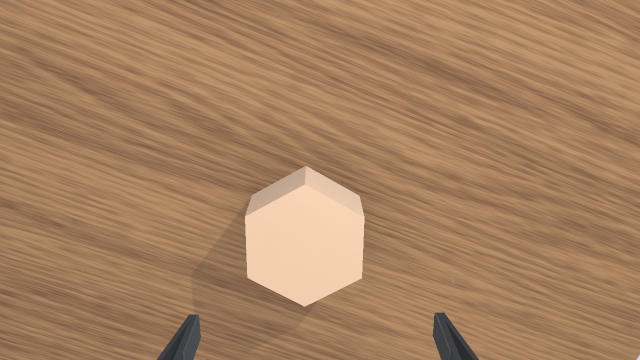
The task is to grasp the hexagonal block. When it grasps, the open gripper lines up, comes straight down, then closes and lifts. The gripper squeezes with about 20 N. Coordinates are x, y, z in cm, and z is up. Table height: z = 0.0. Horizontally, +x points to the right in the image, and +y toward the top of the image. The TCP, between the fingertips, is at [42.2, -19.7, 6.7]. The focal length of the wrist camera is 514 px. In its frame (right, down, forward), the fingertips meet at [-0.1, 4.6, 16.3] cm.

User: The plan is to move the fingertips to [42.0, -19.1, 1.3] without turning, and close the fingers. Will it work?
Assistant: Yes

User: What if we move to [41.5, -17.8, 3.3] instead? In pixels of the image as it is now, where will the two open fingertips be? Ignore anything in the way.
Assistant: [198, 224] and [399, 223]

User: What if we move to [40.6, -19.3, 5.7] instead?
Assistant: [156, 298] and [379, 296]

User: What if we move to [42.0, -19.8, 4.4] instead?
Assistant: [208, 287] and [413, 286]
